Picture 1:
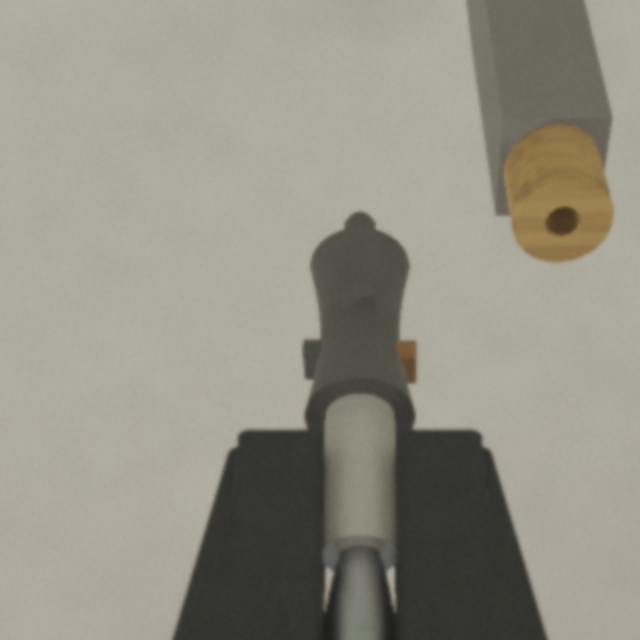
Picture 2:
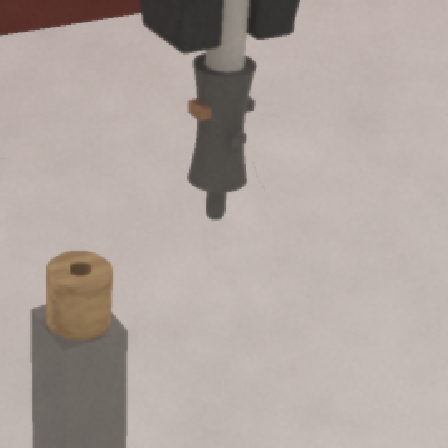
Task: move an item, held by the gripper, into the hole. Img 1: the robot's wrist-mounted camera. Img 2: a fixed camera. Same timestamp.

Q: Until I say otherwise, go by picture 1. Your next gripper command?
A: Tilt the item's rear end 4.6° toward the viewer, pivoting on its tip. Move the item 23.6 mm to the right and 10.0 mm away from the viewer. Then slide it straight in.
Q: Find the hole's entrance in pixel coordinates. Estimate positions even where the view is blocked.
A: [563, 222]
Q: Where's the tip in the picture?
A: [359, 221]
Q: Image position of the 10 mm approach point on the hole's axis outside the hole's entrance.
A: [573, 270]
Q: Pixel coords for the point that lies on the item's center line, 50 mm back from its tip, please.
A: [359, 591]
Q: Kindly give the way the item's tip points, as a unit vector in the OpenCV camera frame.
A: [0.00, -0.80, 0.60]
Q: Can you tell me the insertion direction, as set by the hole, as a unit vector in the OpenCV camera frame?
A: [0.00, -0.75, 0.66]
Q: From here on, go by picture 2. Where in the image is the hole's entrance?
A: [79, 268]
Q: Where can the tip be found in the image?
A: [215, 216]
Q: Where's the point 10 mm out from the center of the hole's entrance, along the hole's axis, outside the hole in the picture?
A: [80, 224]
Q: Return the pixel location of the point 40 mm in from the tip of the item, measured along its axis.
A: [228, 5]
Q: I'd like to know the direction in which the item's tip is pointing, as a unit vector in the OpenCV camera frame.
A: [-0.06, 0.78, 0.63]
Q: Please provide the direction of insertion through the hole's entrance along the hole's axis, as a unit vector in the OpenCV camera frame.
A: [-0.10, 0.73, 0.68]
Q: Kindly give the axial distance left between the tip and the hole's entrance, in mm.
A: 8.9 mm
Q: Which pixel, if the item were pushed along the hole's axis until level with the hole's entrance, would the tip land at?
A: [210, 254]
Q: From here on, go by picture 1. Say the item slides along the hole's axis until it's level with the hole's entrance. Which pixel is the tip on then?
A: [360, 178]
